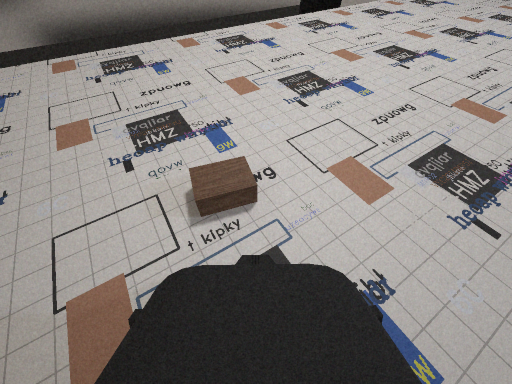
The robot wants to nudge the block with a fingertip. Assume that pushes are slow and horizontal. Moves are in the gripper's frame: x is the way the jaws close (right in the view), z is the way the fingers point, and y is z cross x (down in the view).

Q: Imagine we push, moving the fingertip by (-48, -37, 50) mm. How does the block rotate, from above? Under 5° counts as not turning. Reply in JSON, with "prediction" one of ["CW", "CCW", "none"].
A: {"prediction": "CW"}

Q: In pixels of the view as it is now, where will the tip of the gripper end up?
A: (194, 183)

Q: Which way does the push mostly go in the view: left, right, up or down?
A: up

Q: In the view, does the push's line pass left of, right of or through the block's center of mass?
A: Left of it
